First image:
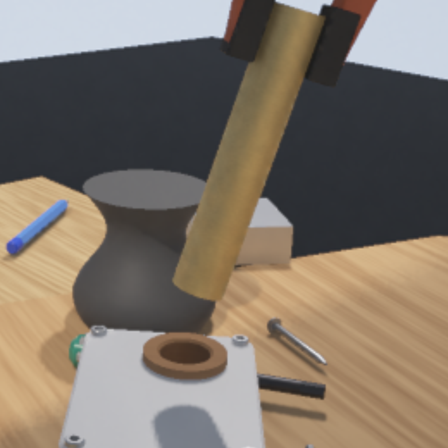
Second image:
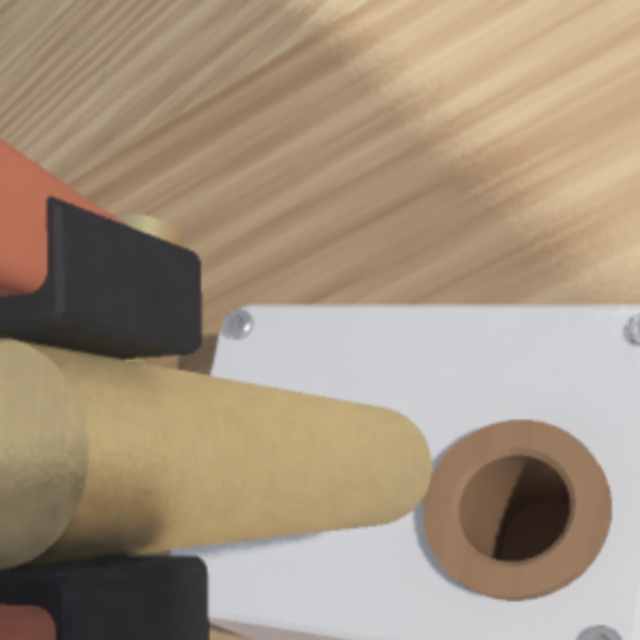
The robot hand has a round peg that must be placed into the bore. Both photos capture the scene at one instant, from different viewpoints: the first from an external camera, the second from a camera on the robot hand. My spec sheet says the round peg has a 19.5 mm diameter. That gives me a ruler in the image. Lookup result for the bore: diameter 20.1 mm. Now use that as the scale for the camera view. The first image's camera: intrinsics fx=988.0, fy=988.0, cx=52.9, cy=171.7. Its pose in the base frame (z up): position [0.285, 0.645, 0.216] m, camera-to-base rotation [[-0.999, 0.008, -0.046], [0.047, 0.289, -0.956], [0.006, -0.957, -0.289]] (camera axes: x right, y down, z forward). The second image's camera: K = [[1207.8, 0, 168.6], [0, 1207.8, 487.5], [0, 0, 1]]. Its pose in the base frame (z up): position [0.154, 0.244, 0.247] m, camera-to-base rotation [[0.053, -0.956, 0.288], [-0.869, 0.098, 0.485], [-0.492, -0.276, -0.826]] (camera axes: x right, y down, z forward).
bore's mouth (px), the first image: [185, 350]
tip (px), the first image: [197, 288]
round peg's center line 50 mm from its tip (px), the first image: [242, 162]
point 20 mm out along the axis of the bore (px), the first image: [187, 304]
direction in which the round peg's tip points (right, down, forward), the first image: [-0.29, 0.93, 0.23]
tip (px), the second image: [372, 466]
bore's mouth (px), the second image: [511, 506]
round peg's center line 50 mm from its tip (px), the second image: [253, 462]
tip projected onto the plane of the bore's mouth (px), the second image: [434, 517]
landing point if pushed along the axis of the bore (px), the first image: [193, 368]
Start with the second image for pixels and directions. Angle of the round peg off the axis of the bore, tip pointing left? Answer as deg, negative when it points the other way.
+1
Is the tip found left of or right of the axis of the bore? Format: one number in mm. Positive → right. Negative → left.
-14
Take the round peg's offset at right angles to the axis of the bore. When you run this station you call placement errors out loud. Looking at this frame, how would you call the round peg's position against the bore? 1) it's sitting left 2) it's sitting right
1
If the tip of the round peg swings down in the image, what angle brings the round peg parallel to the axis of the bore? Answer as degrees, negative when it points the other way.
+17
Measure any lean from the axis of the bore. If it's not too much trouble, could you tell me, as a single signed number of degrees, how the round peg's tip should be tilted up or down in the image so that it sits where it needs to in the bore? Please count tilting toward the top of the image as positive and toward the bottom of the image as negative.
-17°
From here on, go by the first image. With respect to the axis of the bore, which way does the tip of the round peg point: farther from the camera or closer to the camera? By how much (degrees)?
closer, 6°
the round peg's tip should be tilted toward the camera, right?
no
